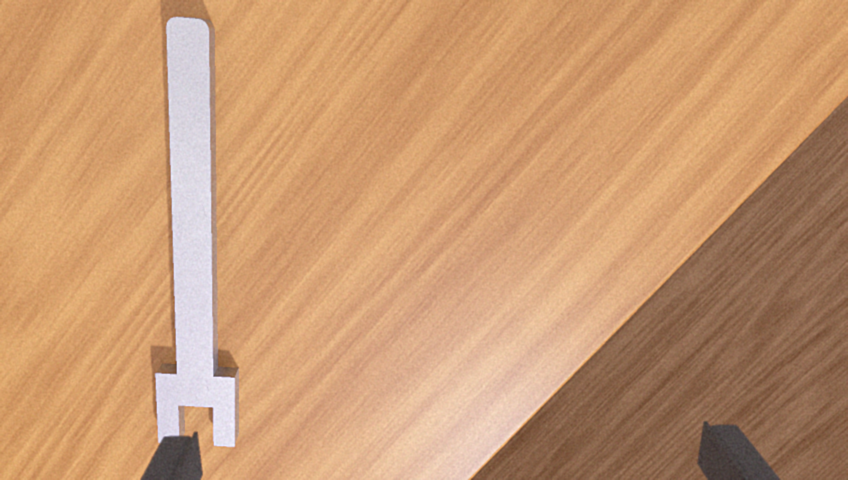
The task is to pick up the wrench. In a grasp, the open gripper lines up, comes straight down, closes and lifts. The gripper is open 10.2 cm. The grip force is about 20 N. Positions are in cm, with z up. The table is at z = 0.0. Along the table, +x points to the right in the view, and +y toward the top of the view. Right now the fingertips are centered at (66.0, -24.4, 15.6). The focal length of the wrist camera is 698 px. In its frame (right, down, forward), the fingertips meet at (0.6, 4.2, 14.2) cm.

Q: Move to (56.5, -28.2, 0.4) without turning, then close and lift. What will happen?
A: It's held firmly, and lifts cleanly.

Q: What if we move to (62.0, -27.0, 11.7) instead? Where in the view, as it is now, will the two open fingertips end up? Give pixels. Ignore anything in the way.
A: (98, 449) and (482, 441)

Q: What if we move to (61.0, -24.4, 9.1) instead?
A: (85, 318) and (440, 312)

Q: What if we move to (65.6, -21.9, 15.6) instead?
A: (165, 340) and (696, 332)

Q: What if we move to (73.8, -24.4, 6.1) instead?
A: (512, 274) and (813, 270)

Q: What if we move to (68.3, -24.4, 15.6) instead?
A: (313, 450) and (807, 440)

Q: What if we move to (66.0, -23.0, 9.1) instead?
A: (257, 270) and (614, 266)
